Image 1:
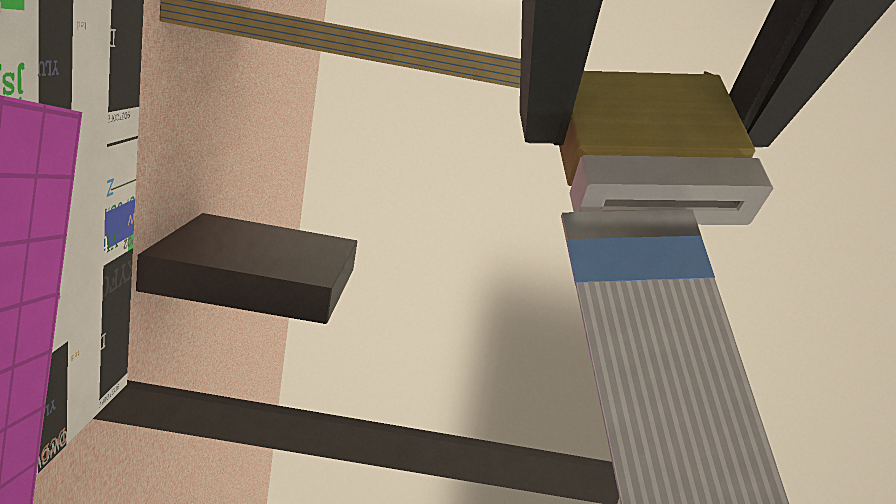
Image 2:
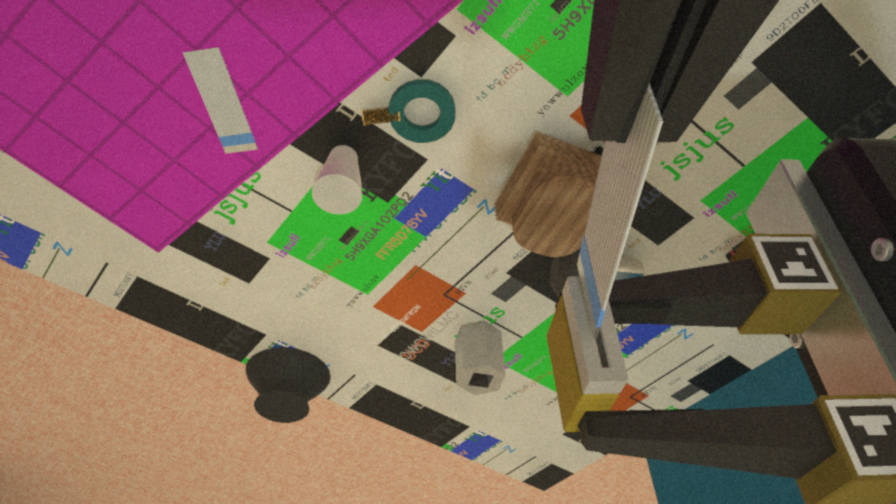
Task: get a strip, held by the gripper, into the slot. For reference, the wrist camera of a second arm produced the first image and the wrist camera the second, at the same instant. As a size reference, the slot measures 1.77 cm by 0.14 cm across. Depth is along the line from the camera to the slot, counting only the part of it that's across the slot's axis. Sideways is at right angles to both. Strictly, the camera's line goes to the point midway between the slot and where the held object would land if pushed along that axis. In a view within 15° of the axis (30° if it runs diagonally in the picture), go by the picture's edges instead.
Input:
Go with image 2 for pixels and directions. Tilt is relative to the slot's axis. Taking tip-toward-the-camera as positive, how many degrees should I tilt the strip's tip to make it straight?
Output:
5.2 degrees
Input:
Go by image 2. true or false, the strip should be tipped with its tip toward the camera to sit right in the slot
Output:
true
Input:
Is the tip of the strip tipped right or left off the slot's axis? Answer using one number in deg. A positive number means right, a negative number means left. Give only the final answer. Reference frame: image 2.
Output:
+4.3
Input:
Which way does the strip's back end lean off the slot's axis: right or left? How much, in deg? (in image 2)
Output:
4.3 degrees left
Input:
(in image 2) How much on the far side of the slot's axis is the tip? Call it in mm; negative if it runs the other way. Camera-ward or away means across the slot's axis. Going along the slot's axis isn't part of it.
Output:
+5
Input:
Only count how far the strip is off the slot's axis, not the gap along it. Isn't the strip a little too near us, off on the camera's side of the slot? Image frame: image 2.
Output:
No
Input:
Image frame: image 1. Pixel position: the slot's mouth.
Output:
(672, 205)
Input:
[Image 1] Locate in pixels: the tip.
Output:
(627, 212)
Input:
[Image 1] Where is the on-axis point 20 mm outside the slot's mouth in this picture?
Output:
(719, 341)
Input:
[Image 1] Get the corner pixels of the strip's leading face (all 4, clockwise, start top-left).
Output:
(562, 212), (692, 209), (690, 213), (560, 216)
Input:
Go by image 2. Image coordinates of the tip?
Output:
(586, 299)
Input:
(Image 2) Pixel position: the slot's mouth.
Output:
(596, 325)
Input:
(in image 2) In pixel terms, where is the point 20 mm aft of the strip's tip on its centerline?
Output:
(602, 238)
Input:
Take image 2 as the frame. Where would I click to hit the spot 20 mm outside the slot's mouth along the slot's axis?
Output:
(625, 263)
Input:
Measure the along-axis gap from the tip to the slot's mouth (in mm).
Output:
1
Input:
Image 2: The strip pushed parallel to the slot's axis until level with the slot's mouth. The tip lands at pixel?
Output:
(586, 301)
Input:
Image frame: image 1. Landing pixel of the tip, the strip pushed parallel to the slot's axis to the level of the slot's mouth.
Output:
(626, 209)
